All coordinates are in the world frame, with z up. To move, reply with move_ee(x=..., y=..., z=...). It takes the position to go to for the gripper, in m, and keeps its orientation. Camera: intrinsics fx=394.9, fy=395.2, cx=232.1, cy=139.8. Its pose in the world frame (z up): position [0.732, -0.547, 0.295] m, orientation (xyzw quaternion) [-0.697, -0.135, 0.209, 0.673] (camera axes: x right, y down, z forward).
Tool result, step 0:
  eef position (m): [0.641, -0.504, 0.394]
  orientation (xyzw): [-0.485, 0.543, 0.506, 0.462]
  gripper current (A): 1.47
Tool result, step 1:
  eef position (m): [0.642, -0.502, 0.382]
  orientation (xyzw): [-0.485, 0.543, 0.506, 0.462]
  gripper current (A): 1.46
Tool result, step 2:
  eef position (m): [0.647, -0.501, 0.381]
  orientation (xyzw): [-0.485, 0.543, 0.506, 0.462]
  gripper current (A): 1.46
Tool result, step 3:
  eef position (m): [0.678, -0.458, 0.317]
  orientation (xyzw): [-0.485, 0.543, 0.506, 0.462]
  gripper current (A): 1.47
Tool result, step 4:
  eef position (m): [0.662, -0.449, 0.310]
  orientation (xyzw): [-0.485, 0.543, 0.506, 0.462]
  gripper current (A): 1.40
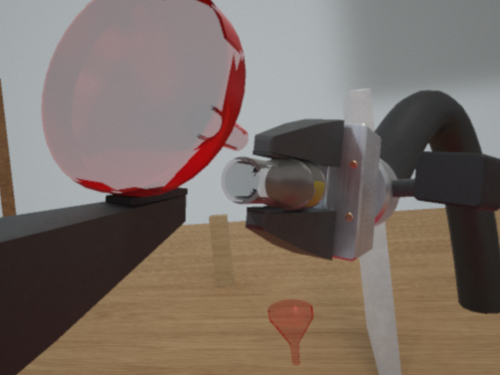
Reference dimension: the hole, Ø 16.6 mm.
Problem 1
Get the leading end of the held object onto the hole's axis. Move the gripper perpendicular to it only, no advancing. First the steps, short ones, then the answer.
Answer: Now at [0.662, -0.449, 0.310]
Move by [-0.003, -0.003, -0.016]
x: 0.662 - 0.003 = 0.659
y: -0.449 - 0.003 = -0.452
z: 0.310 - 0.016 = 0.294
So: move_ee(x=0.659, y=-0.452, z=0.294)
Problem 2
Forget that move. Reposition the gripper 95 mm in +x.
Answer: move_ee(x=0.757, y=-0.449, z=0.310)
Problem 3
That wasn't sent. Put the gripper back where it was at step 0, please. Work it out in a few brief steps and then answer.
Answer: Now at [0.662, -0.449, 0.310]
Move by [-0.021, -0.055, 0.084]
x: 0.662 - 0.021 = 0.641
y: -0.449 - 0.055 = -0.504
z: 0.310 + 0.084 = 0.394
So: move_ee(x=0.641, y=-0.504, z=0.394)
